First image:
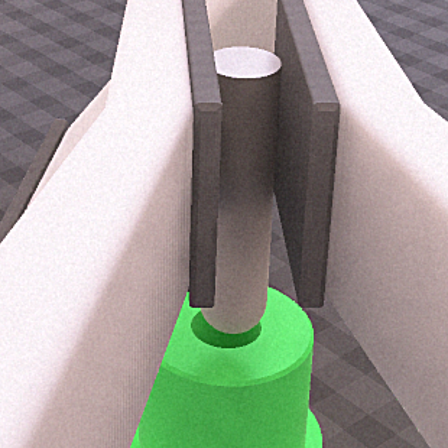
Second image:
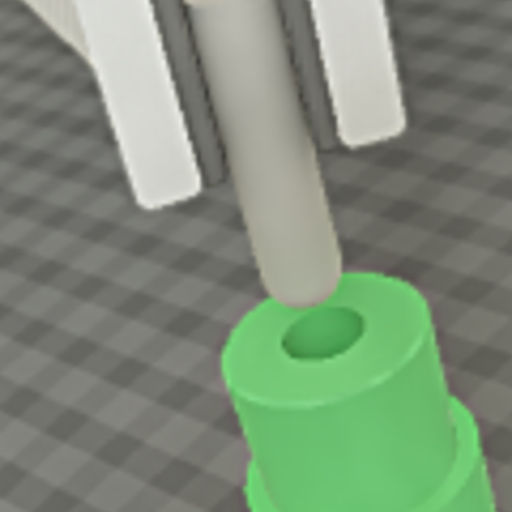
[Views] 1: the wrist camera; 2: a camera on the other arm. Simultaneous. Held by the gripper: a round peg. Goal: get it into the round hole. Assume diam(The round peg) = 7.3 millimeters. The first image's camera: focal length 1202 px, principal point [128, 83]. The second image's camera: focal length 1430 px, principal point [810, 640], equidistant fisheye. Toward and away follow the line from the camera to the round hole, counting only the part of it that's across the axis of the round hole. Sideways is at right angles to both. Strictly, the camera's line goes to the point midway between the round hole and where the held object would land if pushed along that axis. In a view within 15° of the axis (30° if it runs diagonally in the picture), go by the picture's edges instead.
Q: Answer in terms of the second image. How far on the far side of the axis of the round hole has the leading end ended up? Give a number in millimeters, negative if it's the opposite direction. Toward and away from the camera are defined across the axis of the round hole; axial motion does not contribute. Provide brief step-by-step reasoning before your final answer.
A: The second image: leading end at [310, 300], round hole at [323, 333]
The first image: leading end at [231, 326], round hole at [226, 326]
Let g be the gap along the axis, d the offset away from the second image's camera, and s the offset to the right in the second image
s ≈ -0.3 mm
In the second image it looks 3.3 mm out along the axis: 0.82 g + 0.57 d = 3.3
In the first image it looks 0.0 mm out along the axis: 0.8 g - 0.6 d - 0.07 s = 0.0
Solving: g = 2.1 mm, d = 2.8 mm
Final answer: 2.8
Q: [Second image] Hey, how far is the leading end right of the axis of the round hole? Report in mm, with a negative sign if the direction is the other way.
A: -0.3
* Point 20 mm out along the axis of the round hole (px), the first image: [232, 169]
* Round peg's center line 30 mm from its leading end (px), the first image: [242, 76]
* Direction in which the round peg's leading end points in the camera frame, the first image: [0.00, 0.90, 0.43]
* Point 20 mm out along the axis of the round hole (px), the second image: [271, 143]
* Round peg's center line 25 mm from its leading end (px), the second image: [245, 56]
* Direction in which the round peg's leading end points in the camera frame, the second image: [0.01, 0.64, 0.77]
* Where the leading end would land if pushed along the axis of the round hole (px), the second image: [315, 318]
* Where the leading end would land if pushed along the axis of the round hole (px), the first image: [230, 341]
